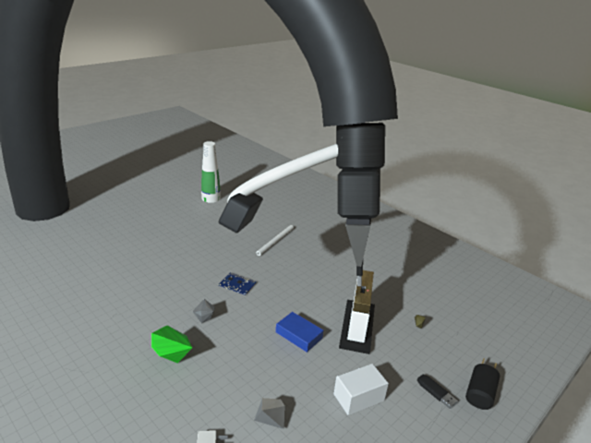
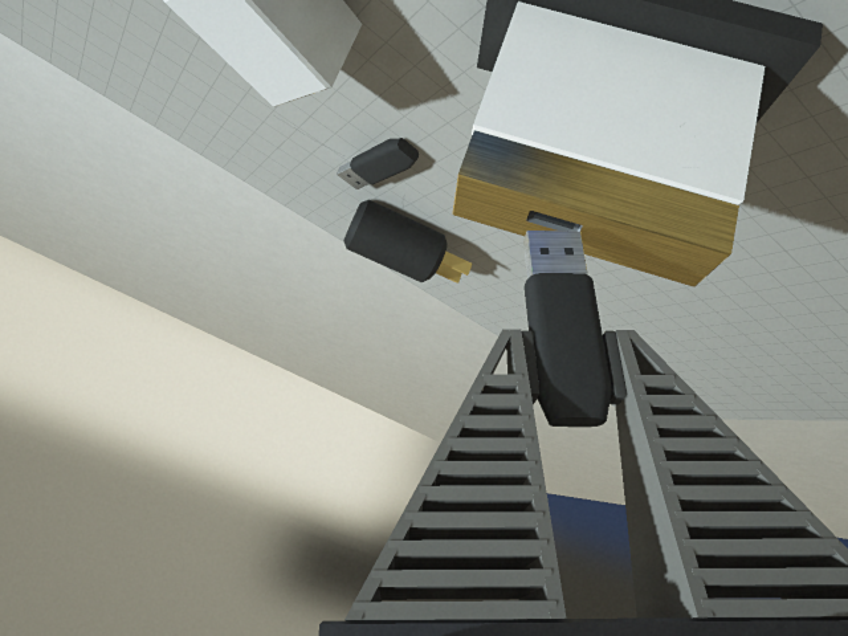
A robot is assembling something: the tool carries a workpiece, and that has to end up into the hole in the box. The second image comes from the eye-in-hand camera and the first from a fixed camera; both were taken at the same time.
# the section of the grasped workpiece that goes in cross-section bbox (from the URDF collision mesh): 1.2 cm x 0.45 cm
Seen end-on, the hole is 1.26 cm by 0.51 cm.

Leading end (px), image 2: (551, 236)
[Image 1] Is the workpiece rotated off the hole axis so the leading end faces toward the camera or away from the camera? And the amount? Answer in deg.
Toward, 18°
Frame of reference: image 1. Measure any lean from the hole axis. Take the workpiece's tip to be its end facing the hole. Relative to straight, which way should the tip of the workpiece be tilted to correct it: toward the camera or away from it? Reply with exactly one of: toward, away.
away
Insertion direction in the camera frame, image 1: [-0.06, 0.86, 0.51]
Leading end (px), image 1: (359, 284)
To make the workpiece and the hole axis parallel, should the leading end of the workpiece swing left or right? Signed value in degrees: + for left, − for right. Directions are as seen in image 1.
+9
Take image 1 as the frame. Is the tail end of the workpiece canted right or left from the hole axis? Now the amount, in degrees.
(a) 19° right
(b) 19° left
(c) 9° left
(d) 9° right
c
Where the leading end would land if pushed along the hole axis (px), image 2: (558, 212)
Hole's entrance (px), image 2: (553, 223)
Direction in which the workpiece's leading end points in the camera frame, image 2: [-0.01, -0.87, 0.48]
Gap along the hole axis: 6 mm
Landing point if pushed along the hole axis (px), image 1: (358, 289)
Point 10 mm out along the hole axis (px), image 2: (543, 259)
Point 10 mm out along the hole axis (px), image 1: (364, 282)
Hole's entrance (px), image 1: (362, 289)
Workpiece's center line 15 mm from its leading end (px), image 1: (359, 271)
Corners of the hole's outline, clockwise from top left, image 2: (529, 209), (583, 225), (577, 236), (525, 220)
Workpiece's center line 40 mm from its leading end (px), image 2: (575, 405)
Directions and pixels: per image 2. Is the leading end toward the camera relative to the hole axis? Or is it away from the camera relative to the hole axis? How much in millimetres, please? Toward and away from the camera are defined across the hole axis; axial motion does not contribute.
Toward, 5 mm
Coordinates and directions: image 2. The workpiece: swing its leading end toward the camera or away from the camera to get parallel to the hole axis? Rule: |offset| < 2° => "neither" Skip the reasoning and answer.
Toward
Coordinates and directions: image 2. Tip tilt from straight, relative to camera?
7° away from the camera.
